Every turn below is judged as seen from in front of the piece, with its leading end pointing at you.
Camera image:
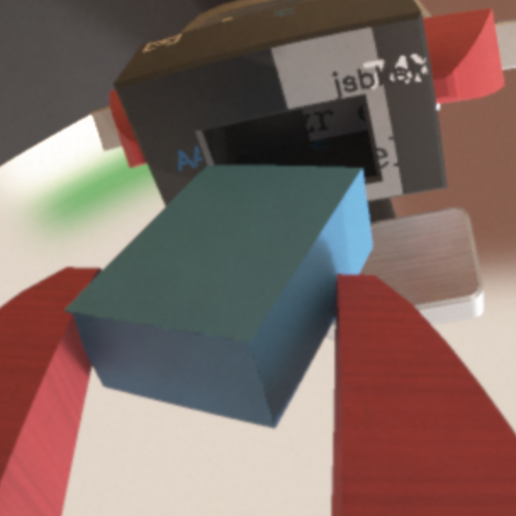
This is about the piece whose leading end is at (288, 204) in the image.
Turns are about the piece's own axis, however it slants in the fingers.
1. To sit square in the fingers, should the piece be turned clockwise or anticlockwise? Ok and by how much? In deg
Anticlockwise, 12°
